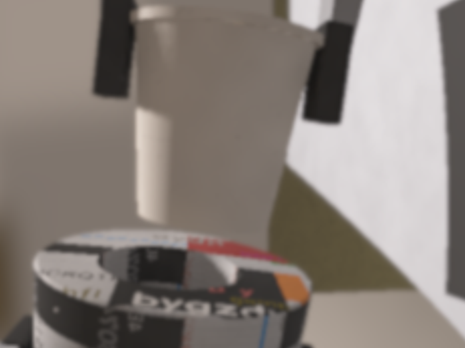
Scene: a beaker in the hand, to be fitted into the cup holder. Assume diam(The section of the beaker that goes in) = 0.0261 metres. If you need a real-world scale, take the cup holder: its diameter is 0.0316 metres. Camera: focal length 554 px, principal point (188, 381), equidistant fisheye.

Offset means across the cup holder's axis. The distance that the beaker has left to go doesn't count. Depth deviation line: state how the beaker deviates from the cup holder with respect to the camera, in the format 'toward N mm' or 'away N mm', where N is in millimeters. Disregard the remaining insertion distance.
toward 5 mm
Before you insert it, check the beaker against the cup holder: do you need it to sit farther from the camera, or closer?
Farther
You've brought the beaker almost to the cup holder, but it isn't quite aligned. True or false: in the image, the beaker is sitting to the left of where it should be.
False
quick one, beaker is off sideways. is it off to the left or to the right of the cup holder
to the right
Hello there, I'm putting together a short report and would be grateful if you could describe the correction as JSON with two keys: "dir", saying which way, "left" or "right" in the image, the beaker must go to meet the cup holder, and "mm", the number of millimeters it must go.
{"dir": "left", "mm": 6}
